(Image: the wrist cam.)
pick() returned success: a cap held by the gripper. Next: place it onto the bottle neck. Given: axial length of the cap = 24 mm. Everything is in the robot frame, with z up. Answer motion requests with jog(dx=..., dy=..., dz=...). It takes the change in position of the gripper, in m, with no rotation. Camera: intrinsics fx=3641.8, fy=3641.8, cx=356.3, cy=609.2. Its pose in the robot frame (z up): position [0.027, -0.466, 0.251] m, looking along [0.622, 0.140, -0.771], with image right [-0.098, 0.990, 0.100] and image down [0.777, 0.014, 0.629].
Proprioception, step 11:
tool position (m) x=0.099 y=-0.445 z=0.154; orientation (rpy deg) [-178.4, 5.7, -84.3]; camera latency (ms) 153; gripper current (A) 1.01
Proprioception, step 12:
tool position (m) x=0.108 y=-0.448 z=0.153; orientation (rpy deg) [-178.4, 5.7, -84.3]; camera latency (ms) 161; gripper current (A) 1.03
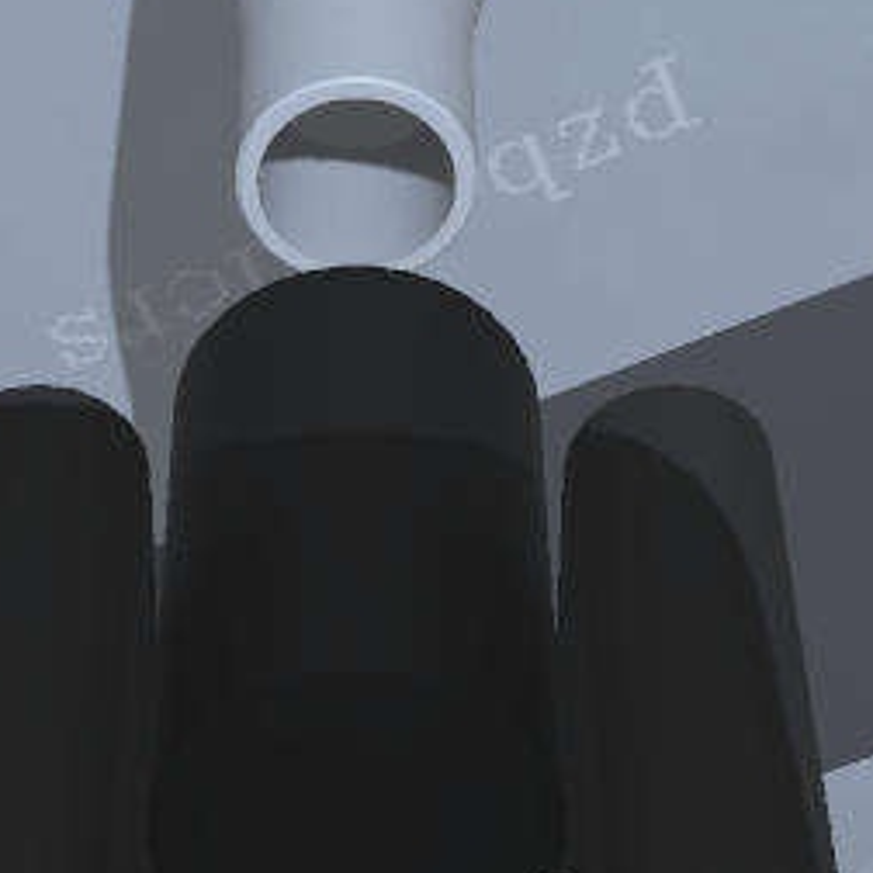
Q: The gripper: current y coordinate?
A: -0.448
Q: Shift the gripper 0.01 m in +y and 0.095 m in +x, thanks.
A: jog(dx=0.095, dy=0.010, dz=0.000)
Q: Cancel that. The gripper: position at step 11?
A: x=0.099 y=-0.445 z=0.154
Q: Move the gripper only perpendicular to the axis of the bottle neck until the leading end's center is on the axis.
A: jog(dx=0.000, dy=0.000, dz=0.000)
